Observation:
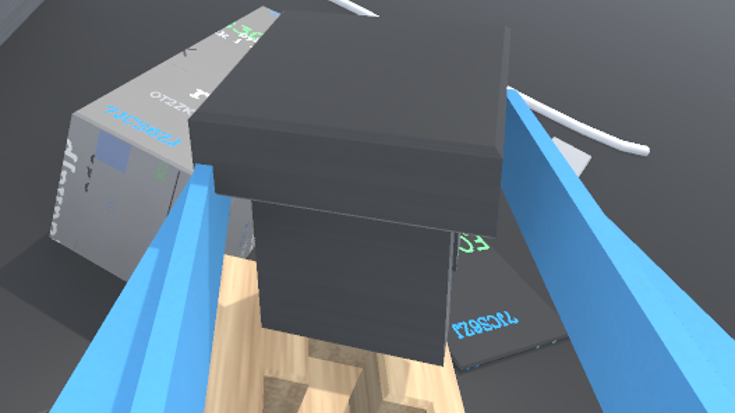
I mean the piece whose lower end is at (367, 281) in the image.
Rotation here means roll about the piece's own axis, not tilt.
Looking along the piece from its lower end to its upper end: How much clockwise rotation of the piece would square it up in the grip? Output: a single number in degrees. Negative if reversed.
+17
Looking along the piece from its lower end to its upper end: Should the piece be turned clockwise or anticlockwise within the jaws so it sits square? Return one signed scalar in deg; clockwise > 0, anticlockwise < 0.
+17
